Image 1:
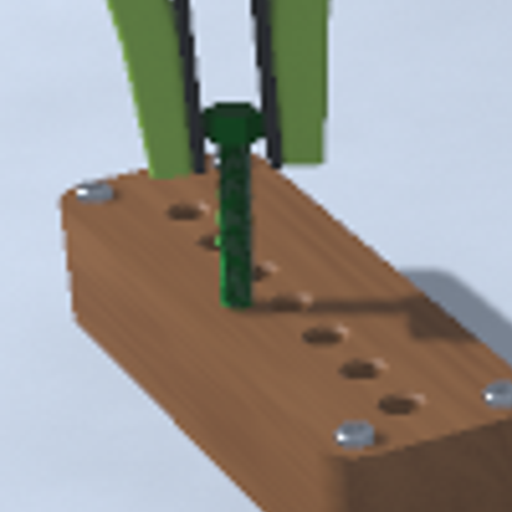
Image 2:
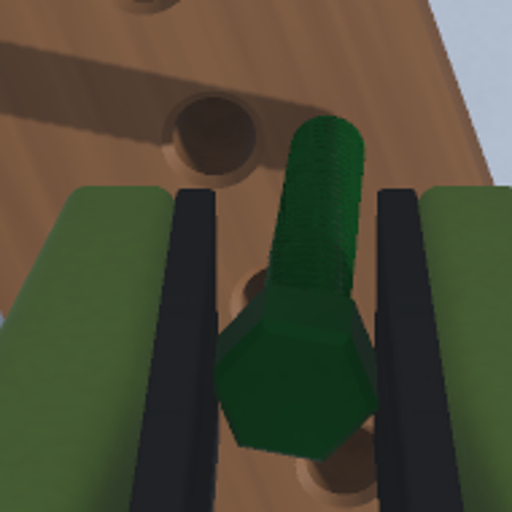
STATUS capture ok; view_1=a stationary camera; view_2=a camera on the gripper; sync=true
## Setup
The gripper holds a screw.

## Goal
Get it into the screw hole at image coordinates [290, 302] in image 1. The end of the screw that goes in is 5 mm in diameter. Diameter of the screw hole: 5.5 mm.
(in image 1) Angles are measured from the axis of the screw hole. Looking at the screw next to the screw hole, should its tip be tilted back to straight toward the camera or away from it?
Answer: Its tip should be tilted back away from the camera.
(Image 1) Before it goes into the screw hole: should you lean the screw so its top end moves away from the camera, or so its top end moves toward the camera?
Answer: toward
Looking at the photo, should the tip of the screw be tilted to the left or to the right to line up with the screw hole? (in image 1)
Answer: To the right.
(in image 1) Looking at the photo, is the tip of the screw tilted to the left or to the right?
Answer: To the left.
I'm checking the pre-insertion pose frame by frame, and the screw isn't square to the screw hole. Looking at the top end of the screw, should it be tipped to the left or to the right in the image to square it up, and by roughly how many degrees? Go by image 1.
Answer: To the left, about 4°
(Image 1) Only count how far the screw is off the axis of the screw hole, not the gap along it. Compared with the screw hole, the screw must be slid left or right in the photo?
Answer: Right
